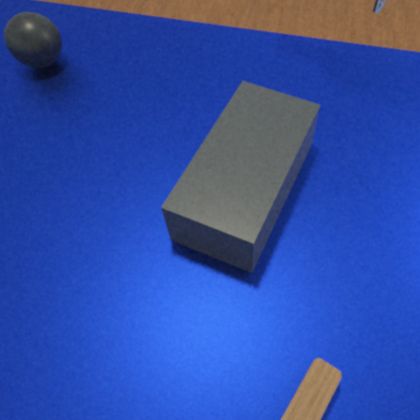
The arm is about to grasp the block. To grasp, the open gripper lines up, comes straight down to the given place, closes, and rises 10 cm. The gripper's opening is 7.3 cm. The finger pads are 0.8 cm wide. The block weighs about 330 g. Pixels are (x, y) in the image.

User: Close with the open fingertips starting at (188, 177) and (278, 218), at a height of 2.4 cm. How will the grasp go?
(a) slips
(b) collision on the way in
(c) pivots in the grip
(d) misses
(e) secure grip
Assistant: e
